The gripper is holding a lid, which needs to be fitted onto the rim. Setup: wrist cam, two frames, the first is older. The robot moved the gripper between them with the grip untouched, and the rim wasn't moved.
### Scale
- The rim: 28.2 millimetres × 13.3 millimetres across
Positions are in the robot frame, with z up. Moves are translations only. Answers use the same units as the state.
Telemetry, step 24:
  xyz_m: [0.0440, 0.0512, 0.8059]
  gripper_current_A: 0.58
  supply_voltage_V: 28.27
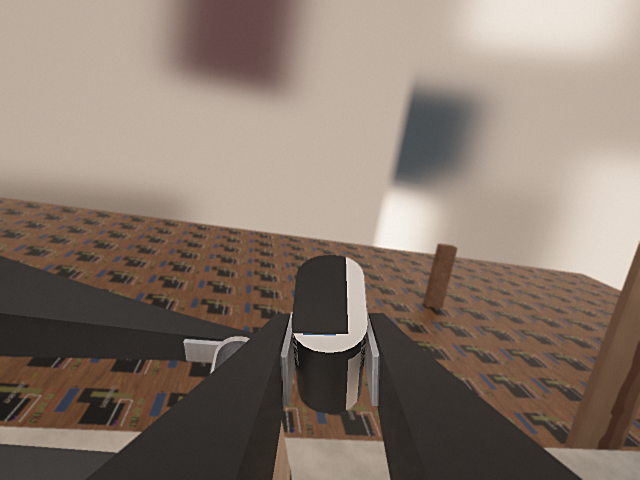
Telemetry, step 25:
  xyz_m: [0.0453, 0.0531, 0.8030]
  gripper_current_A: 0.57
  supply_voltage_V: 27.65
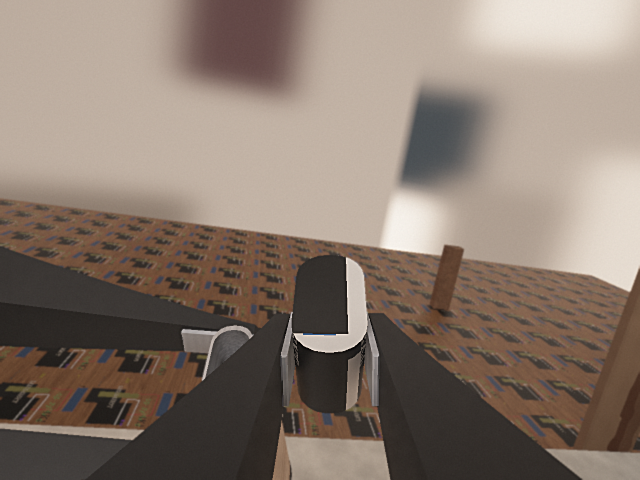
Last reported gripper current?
0.57 A
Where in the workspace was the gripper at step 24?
[0.0440, 0.0512, 0.8059]
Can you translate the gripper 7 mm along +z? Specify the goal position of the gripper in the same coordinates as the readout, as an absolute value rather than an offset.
[0.0453, 0.0531, 0.8100]
